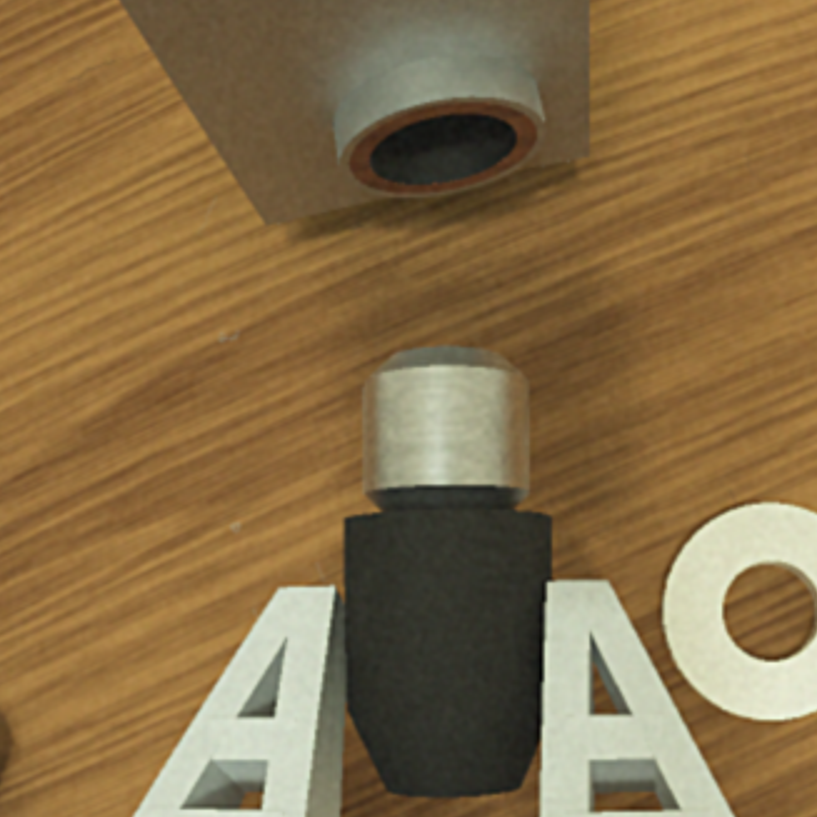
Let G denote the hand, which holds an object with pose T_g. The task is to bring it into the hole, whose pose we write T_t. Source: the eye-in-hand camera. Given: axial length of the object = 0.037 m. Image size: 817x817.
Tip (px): (446, 359)
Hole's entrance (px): (443, 150)
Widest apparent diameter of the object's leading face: 114 px
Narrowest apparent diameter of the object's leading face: 25 px
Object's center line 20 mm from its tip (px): (448, 588)
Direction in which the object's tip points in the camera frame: [-0.02, -1.00, 0.06]
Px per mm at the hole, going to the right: 10.1
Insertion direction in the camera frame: [-0.21, -0.97, 0.11]
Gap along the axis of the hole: 24.1 mm
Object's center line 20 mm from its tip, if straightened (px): (490, 582)
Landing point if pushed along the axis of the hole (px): (403, 121)
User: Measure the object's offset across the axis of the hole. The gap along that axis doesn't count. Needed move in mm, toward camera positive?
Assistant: -7.6 mm
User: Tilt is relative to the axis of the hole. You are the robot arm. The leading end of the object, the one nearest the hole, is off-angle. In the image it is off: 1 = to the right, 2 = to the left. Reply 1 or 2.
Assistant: 1
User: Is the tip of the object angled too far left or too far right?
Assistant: Too far right
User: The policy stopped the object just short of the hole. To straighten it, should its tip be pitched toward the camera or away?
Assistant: Its tip should be pitched away from the camera.
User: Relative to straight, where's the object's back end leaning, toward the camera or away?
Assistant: It's leaning away from the camera.
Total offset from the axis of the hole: 8.3 mm
